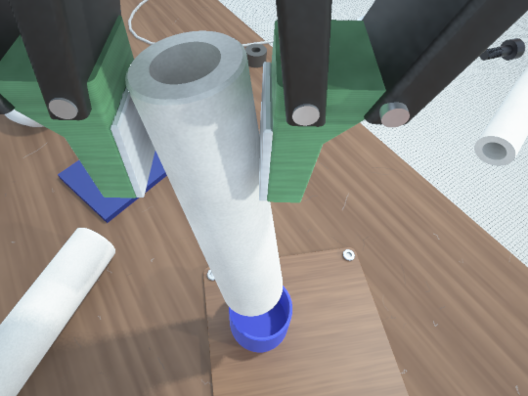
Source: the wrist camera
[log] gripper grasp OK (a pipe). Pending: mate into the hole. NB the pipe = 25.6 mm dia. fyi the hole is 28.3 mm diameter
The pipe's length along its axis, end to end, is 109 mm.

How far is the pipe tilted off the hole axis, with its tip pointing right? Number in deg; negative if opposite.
9
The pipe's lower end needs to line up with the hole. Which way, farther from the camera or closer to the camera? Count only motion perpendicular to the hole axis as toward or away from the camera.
farther
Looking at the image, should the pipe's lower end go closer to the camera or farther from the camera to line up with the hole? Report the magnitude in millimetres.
farther, 2 mm
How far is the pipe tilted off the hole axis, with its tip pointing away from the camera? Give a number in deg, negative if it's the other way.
-1
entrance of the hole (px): (260, 306)
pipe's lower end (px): (252, 284)
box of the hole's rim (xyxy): [231, 277, 289, 337]
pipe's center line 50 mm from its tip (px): (232, 219)
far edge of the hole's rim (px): (262, 277)
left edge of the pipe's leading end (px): (222, 283)
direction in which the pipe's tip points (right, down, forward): [0.14, 0.67, 0.73]
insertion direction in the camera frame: [-0.01, 0.65, 0.76]
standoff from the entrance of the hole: 32 mm
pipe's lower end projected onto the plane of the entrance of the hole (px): (250, 310)
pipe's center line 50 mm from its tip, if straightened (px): (255, 223)
